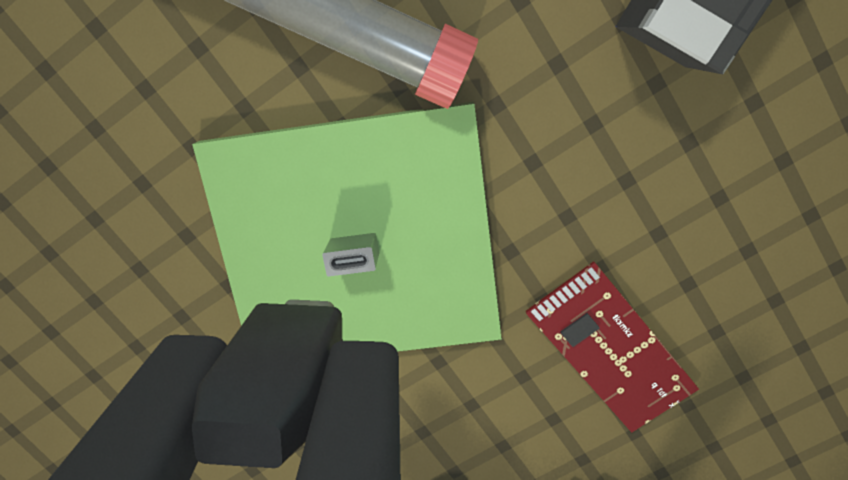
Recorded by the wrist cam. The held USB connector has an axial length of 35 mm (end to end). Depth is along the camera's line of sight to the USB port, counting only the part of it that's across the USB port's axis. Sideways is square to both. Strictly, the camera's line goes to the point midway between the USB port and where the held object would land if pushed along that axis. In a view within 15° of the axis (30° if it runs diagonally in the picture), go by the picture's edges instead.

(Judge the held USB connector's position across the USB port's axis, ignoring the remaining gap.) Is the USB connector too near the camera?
Yes

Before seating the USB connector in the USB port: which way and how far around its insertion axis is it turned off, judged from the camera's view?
clockwise 9.6°

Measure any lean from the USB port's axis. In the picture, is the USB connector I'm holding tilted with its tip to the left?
No

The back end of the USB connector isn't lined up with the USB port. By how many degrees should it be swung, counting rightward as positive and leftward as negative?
+1.9°

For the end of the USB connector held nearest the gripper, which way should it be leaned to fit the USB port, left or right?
right

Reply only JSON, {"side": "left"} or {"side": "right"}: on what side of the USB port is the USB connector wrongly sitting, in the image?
{"side": "left"}
